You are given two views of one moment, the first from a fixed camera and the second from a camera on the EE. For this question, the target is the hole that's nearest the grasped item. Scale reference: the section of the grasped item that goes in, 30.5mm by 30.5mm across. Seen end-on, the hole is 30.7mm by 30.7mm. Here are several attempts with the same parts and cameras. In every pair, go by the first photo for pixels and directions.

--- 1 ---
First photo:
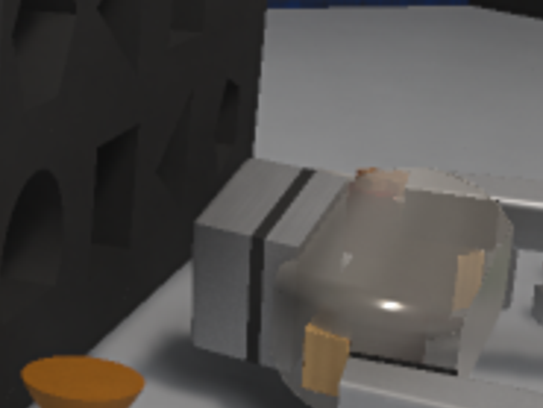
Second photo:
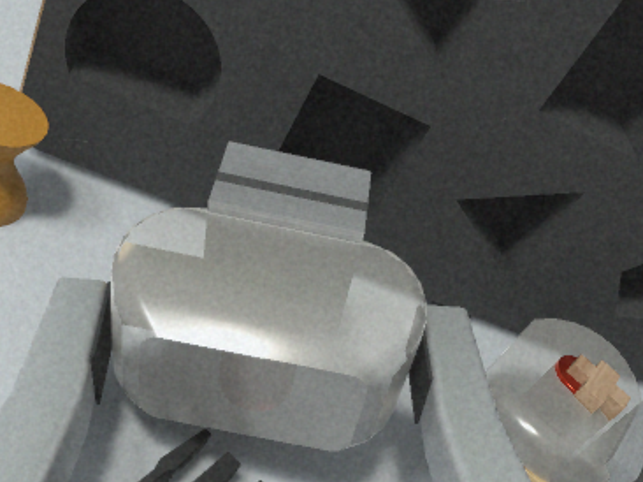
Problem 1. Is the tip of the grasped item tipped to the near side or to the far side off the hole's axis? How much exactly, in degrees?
5° to the far side
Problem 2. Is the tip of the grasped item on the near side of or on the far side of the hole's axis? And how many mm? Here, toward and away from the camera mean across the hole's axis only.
11.8 mm to the near side
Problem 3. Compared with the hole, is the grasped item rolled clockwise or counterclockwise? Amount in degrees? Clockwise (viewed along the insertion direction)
17° counterclockwise
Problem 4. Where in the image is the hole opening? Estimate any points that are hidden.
(114, 200)

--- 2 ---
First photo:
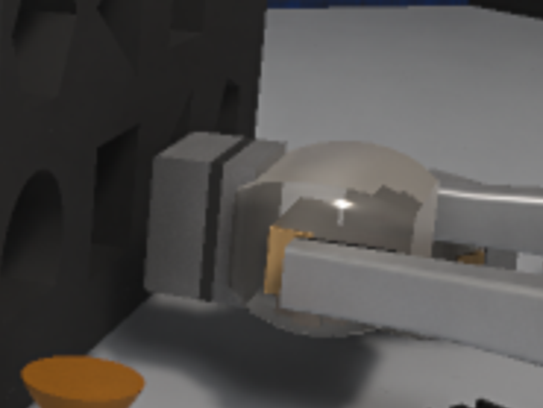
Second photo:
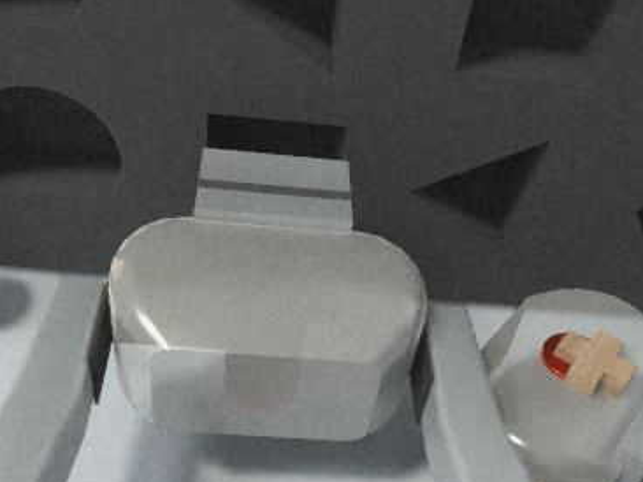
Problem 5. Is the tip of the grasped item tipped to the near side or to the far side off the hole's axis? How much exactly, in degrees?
0°
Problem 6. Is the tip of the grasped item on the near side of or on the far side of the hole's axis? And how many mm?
0.0 mm
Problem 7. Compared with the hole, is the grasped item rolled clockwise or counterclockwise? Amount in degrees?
0°
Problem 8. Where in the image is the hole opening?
(114, 200)

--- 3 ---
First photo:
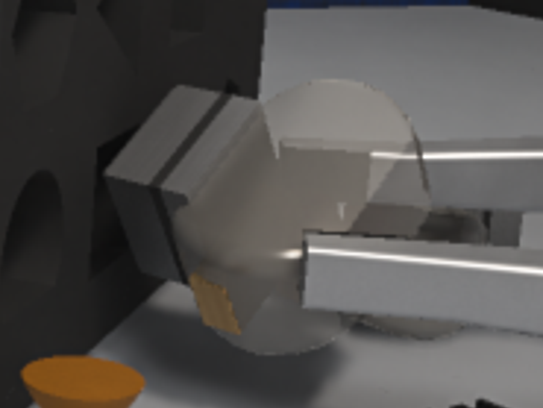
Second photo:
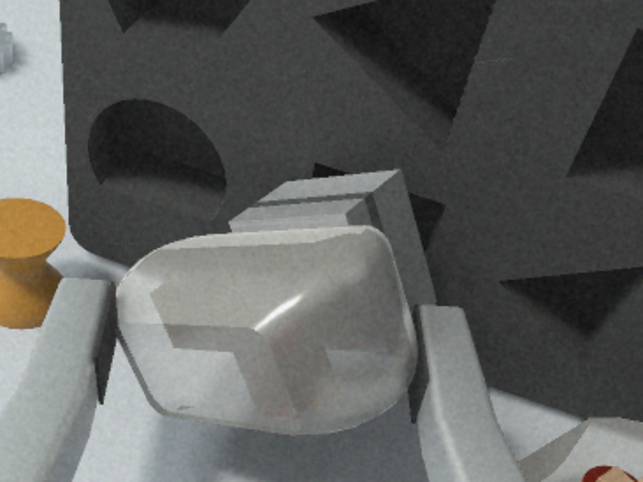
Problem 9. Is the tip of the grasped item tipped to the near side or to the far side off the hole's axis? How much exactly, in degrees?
18° to the far side
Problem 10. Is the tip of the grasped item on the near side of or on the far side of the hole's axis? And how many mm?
1.2 mm to the near side
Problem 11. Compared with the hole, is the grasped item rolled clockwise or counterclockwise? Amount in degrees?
34° counterclockwise
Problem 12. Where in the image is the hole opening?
(114, 200)

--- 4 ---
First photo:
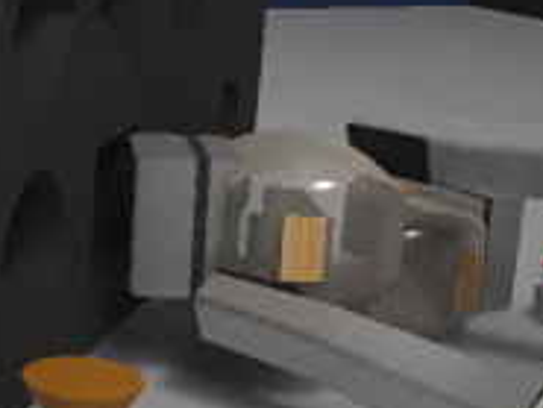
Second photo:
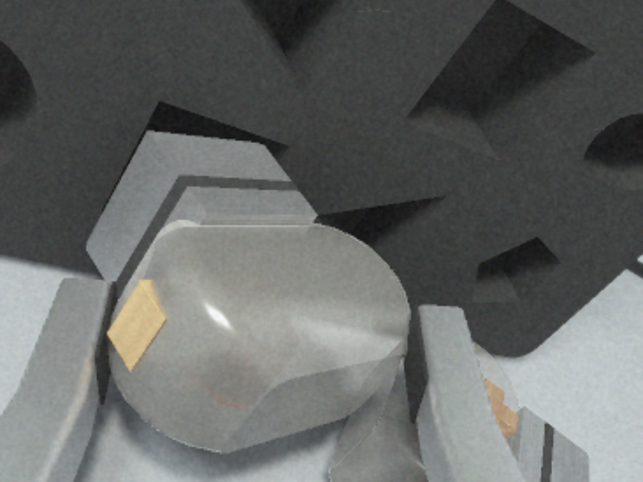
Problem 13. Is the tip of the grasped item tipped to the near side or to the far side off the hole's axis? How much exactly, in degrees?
20° to the near side
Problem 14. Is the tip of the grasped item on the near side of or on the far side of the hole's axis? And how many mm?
5.8 mm to the near side
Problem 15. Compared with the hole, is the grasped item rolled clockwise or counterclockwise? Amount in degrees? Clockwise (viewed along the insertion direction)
2° clockwise
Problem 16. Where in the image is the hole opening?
(114, 200)

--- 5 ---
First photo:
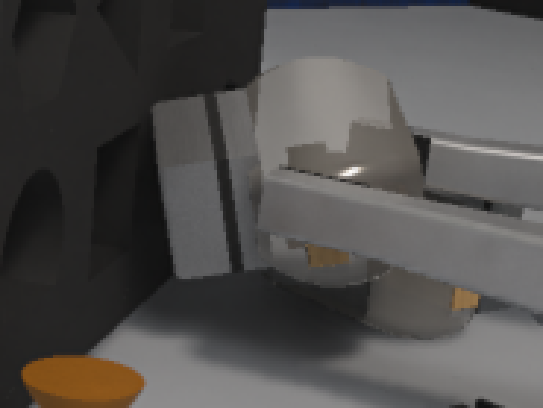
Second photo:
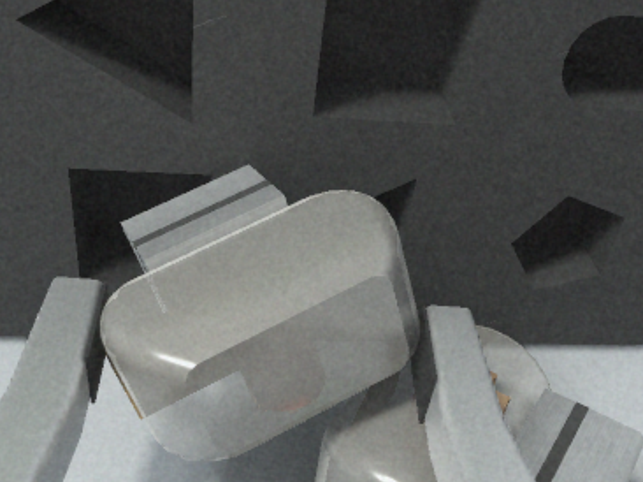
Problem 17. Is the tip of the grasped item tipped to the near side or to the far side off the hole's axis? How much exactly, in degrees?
14° to the near side
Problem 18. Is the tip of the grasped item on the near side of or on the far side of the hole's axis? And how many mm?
14.3 mm to the far side
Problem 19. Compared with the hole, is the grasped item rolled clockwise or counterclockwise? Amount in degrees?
20° counterclockwise
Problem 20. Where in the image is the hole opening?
(114, 200)
